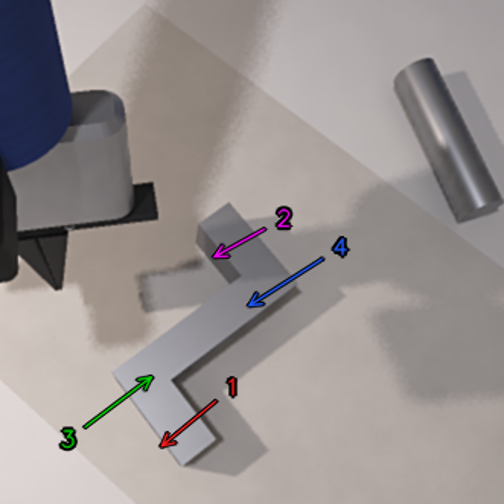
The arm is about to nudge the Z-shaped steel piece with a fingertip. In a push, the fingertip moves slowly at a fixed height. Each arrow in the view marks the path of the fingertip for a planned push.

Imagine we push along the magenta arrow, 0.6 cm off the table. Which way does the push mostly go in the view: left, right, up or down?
left

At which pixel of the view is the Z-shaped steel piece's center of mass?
[204, 332]

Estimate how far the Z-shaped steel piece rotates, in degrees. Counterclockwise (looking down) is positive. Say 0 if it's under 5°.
11
